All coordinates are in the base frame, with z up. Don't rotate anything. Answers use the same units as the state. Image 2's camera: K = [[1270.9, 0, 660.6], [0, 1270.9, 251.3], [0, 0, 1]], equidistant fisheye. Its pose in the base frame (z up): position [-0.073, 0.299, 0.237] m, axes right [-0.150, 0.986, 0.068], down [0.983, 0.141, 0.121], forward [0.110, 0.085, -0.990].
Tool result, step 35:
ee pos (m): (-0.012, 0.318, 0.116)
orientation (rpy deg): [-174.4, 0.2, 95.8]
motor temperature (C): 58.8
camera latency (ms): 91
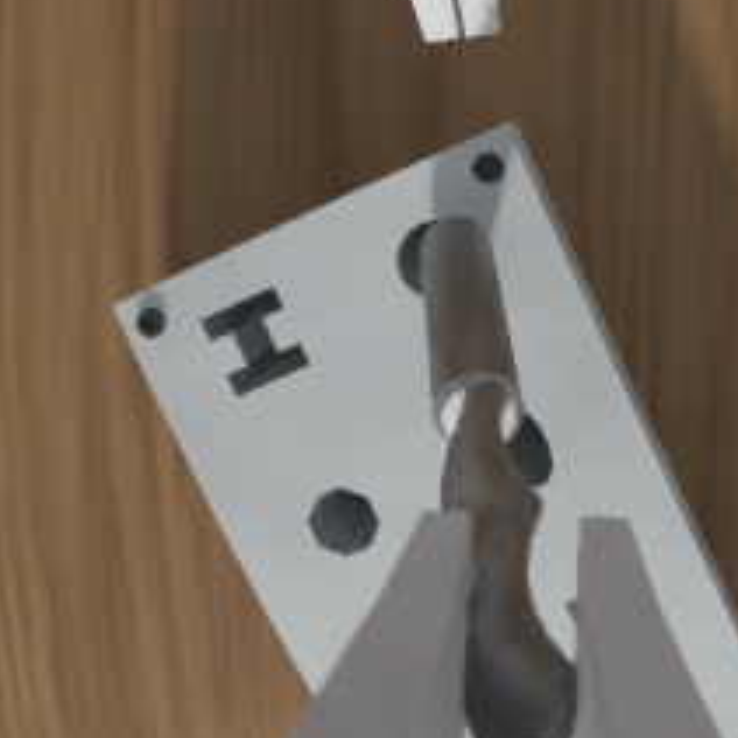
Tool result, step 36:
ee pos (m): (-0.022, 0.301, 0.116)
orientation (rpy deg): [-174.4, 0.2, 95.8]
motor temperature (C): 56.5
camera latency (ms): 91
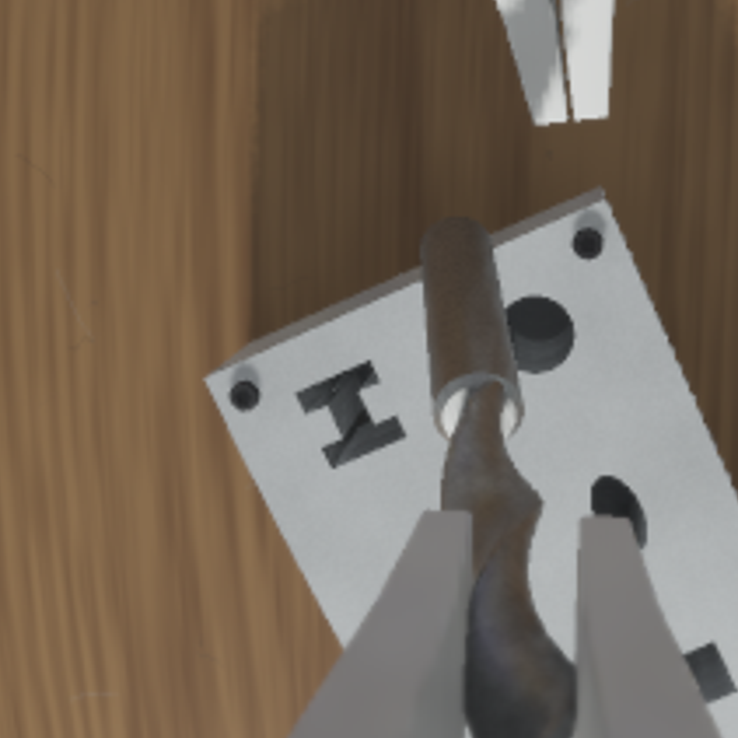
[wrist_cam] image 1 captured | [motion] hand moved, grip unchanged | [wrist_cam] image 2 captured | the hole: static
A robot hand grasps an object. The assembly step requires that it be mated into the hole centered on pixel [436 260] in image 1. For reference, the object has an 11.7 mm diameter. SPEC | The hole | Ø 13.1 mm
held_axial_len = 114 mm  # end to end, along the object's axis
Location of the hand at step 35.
(-0.012, 0.318, 0.116)

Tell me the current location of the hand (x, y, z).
(-0.022, 0.301, 0.116)

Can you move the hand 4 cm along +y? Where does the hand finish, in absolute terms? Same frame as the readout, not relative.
(-0.022, 0.341, 0.116)

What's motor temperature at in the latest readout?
56.5 C
